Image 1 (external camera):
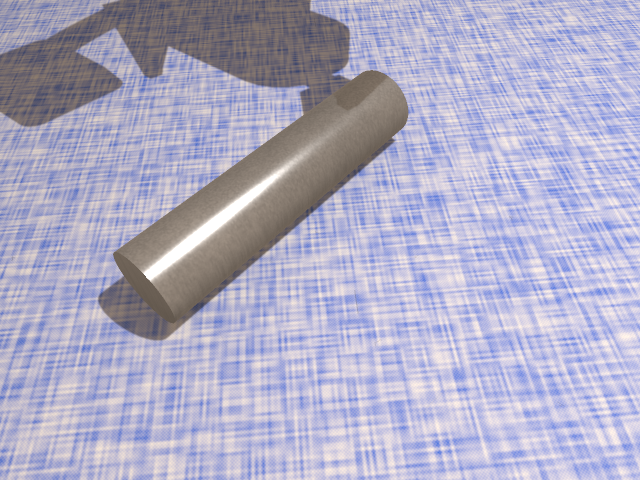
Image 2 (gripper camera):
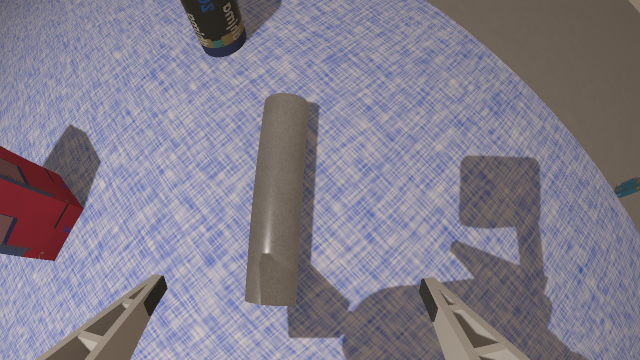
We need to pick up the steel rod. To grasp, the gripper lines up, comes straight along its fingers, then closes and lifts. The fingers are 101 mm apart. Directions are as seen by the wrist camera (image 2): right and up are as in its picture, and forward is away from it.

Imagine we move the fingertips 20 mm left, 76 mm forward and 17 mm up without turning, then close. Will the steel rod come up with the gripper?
No

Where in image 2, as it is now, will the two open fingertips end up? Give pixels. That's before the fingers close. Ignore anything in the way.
[191, 217] and [349, 218]

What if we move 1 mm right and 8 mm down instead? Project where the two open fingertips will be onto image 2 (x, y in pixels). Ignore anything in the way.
[170, 299] and [421, 302]

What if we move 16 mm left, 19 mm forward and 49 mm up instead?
[151, 163] and [372, 160]

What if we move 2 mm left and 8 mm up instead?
[160, 262] and [417, 264]
